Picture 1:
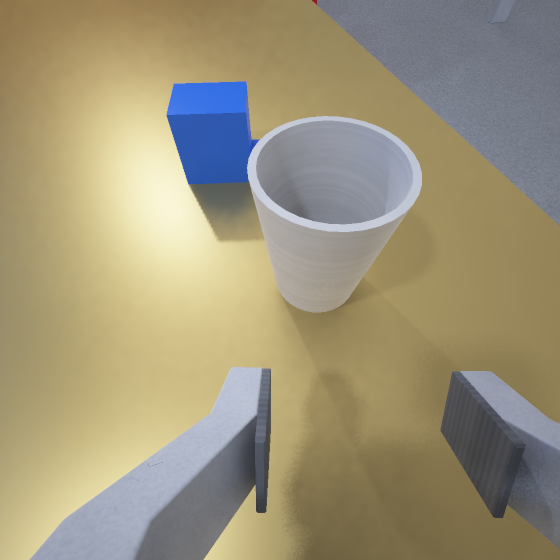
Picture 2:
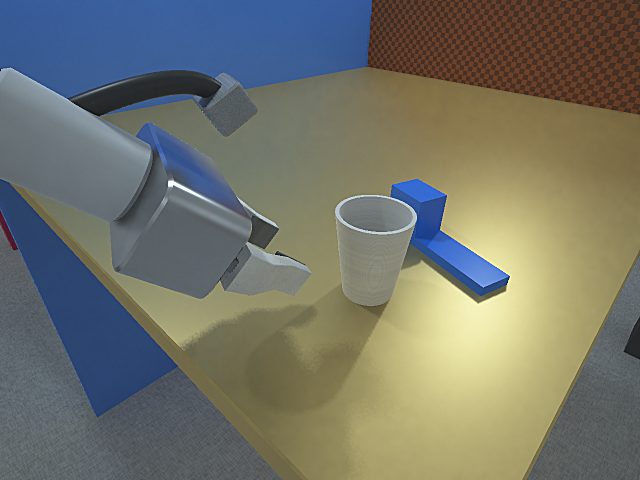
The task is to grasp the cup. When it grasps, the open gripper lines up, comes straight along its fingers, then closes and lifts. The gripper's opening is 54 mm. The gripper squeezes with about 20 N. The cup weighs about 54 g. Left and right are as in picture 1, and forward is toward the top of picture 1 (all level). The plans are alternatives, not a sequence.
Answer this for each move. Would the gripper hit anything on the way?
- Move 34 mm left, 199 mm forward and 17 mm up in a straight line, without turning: Yes
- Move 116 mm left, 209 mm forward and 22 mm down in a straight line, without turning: Yes
